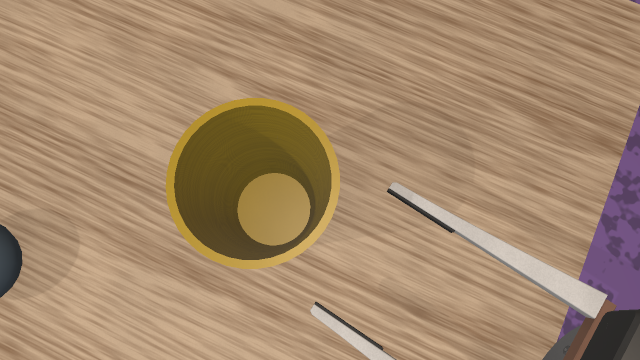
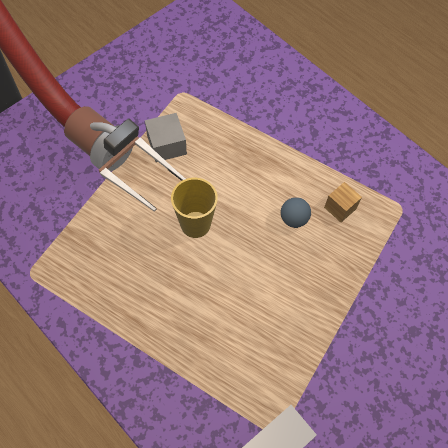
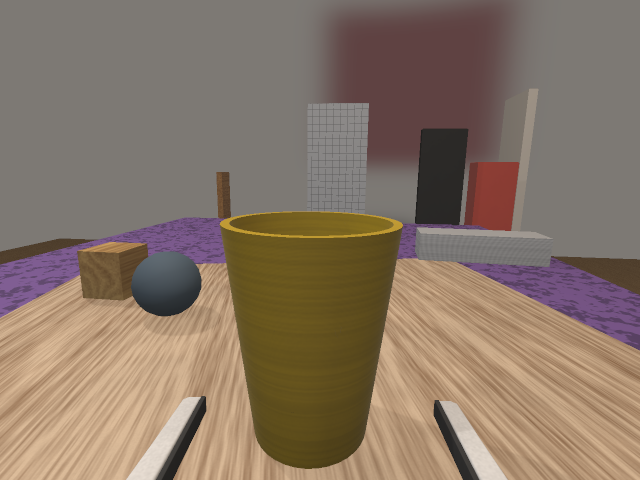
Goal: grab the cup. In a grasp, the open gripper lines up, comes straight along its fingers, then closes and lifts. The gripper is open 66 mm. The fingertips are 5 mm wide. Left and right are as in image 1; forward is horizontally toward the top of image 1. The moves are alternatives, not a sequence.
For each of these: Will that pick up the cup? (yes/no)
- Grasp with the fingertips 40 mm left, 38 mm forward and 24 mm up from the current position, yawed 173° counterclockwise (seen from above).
no
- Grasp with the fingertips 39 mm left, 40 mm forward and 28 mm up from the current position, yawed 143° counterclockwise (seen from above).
no
